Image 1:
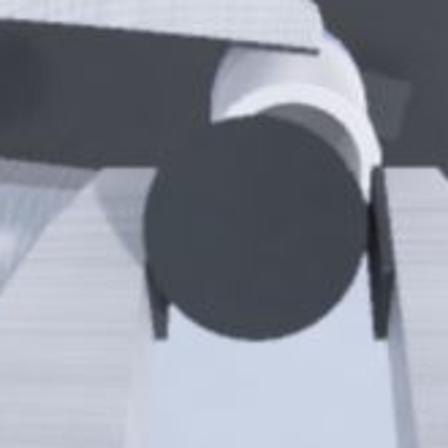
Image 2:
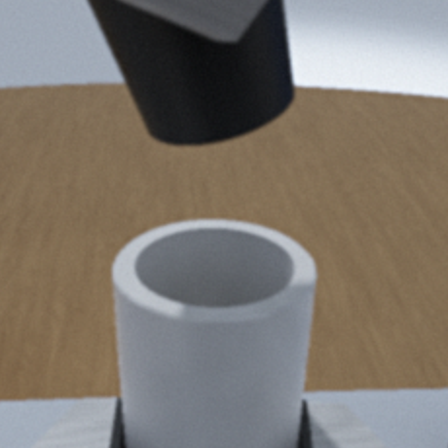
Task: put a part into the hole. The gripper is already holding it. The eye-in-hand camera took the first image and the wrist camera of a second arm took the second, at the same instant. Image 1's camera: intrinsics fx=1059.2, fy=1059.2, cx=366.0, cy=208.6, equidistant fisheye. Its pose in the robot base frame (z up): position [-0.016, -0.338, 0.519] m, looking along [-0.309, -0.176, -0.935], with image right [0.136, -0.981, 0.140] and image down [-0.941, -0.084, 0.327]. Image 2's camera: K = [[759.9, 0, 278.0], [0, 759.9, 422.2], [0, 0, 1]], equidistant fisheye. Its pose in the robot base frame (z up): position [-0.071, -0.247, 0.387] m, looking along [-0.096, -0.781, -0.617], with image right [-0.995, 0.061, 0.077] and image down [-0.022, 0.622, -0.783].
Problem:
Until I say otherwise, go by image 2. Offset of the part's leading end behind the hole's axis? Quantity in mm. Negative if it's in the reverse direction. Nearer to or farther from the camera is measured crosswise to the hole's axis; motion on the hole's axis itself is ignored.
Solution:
0
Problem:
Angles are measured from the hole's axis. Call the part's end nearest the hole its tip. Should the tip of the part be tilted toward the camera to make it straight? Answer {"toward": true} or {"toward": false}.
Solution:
{"toward": true}
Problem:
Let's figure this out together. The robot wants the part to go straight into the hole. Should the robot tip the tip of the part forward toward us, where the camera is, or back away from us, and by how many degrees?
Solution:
Forward toward us, 10 degrees.
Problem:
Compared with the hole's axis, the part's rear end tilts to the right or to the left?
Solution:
Left
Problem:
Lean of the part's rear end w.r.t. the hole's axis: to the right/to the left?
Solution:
Left
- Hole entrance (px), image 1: (292,171)
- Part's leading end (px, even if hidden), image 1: (295,217)
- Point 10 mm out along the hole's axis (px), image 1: (293,186)
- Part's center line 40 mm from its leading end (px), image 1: (258,227)
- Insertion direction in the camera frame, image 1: [-0.09, -0.31, 0.95]
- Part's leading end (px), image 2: (219,104)
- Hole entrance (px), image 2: (214,264)
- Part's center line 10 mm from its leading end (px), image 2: (202,45)
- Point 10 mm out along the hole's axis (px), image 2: (216,208)
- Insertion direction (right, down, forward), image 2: [-0.07, 0.75, 0.66]
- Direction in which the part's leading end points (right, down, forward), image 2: [0.20, 0.60, 0.78]
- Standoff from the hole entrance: 27 mm
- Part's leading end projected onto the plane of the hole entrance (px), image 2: (214,264)
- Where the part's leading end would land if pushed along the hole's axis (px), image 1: (292,170)
